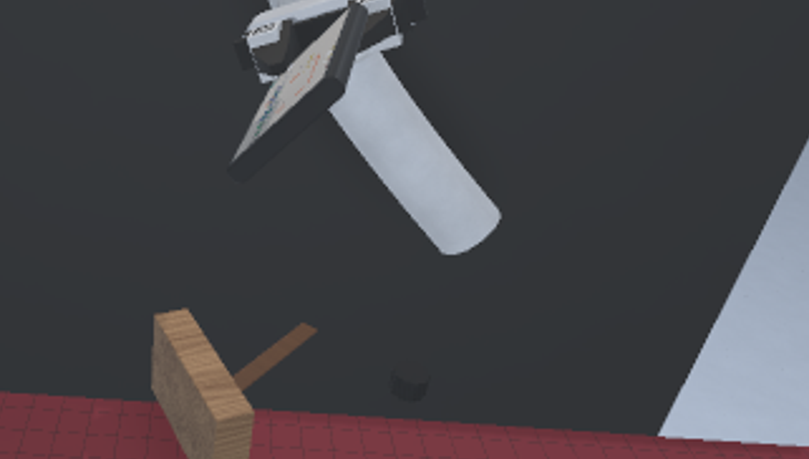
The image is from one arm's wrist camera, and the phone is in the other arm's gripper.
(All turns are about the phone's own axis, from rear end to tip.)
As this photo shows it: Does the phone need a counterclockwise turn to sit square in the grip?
No
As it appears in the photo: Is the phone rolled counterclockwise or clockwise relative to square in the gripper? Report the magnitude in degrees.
Counterclockwise, 28°
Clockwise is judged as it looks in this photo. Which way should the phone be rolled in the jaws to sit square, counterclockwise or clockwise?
Clockwise
